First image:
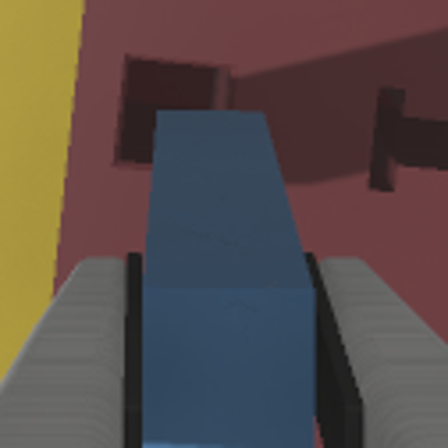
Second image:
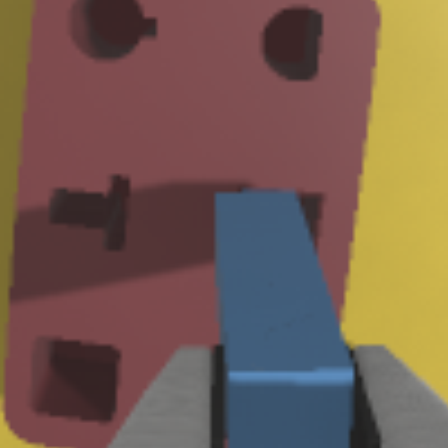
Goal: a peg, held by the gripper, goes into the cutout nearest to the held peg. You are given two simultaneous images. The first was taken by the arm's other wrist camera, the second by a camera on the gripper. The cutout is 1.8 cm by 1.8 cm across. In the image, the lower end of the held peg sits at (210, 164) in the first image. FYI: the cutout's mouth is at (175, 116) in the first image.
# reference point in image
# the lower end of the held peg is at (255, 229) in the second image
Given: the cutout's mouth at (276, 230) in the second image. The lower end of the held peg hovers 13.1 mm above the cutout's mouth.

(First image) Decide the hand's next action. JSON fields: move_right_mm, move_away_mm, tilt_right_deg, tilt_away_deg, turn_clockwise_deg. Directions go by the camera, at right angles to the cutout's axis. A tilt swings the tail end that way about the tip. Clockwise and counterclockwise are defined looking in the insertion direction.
{"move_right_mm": -4.9, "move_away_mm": -4.7, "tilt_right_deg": 1, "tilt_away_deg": 5, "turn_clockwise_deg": 6}
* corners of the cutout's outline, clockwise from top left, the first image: (129, 59), (232, 70), (221, 173), (118, 162)
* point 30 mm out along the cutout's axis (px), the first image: (180, 175)
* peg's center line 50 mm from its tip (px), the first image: (218, 266)
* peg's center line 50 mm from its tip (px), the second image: (272, 326)
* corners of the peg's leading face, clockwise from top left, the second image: (214, 191), (295, 190), (294, 265), (215, 266)
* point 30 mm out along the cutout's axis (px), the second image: (284, 269)
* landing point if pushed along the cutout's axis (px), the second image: (253, 214)
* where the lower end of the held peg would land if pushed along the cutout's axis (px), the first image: (206, 139)
